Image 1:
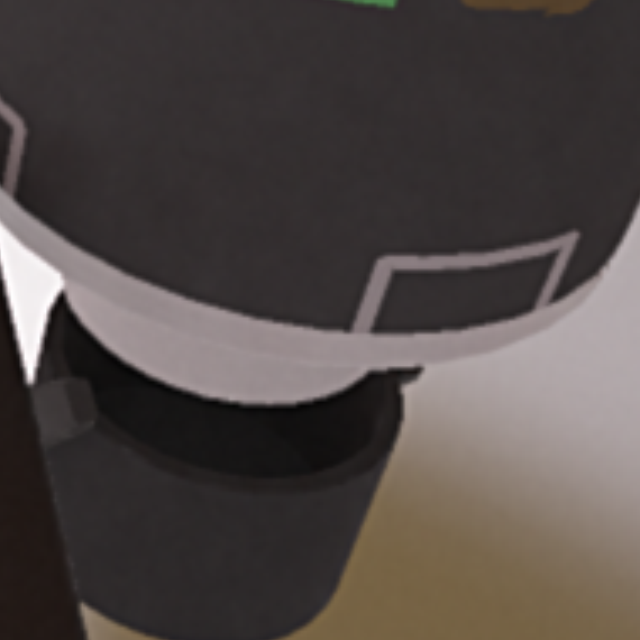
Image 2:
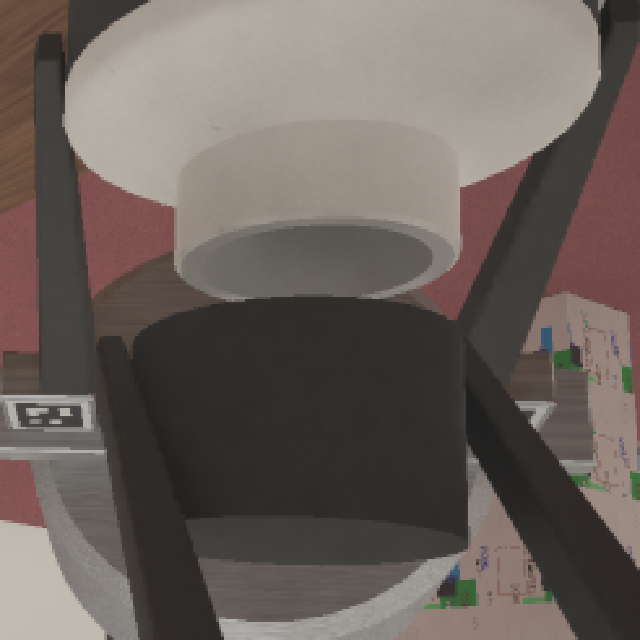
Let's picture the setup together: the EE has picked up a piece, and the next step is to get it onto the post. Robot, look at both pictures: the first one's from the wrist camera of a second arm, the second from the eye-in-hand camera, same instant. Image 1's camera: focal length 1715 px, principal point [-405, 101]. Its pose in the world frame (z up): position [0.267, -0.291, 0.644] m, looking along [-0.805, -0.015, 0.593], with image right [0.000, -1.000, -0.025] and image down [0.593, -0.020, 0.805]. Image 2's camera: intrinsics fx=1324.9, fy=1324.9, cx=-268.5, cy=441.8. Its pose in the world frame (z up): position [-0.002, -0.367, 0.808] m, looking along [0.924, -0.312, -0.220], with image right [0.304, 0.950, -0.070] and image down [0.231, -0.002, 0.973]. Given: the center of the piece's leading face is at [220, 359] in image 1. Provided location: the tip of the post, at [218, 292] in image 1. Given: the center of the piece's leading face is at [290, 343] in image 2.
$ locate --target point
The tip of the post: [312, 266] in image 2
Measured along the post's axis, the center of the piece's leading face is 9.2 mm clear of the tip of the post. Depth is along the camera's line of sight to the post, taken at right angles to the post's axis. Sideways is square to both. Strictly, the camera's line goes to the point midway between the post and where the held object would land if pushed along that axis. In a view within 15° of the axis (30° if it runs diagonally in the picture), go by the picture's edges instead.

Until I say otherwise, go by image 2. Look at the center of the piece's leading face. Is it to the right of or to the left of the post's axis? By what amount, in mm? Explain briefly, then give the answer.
Leading end at [290, 343], post at [312, 266]
Gap along the axis ≈ 9.2 mm
Pushed straight on, it lands at [290, 265]
Its miss has a component of 21.6 px to the left
Scale that way ≈ 9.78 px/mm
Offset = 21.6 / 9.78 = 2.2 mm
=> 2.2 mm left
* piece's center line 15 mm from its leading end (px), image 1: [187, 466]
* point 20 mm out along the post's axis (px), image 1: [175, 440]
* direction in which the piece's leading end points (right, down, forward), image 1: [0.01, -0.81, -0.58]
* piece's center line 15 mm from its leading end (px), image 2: [290, 477]
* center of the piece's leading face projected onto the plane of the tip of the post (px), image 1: [241, 289]
